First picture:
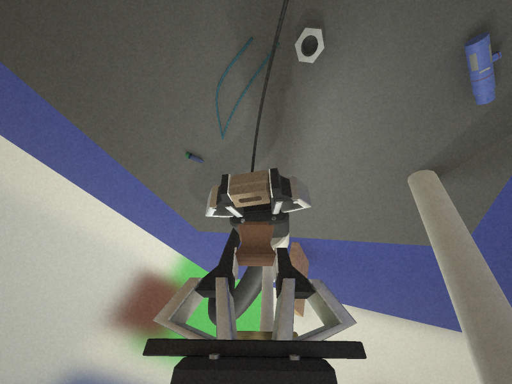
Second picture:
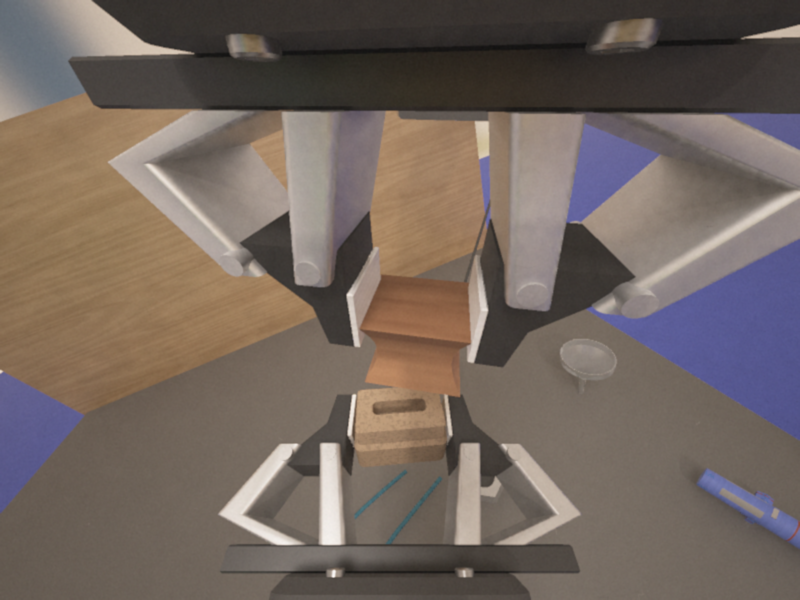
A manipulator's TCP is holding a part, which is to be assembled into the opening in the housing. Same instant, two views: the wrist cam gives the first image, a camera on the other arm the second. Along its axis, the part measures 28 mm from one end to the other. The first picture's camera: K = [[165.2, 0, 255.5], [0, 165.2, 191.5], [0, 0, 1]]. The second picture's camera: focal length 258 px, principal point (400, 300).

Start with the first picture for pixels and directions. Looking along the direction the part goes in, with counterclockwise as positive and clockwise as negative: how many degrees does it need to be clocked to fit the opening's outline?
14°

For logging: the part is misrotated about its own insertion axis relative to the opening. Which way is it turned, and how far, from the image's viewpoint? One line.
clockwise 14 degrees

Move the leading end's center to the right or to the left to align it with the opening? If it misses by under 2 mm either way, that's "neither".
Left

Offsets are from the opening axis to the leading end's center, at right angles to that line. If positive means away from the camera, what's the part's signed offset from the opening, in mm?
+1 mm

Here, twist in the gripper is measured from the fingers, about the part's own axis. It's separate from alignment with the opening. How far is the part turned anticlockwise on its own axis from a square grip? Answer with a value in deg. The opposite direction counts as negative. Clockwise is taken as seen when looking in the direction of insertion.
0

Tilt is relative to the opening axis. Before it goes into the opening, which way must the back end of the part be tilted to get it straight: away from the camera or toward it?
The back end must be tilted 2° toward the camera.
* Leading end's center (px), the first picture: (256, 223)
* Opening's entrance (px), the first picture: (250, 199)
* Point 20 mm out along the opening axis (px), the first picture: (248, 218)
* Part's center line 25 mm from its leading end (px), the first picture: (255, 255)
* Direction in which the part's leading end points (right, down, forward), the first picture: [0.01, -0.75, 0.66]
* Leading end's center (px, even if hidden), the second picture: (415, 372)
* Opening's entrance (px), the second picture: (399, 406)
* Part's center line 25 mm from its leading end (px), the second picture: (419, 313)
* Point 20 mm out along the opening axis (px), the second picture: (398, 372)
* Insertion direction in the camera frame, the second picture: [0.01, 0.81, 0.59]
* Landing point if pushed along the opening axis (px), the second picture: (414, 412)
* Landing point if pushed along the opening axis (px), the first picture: (256, 200)
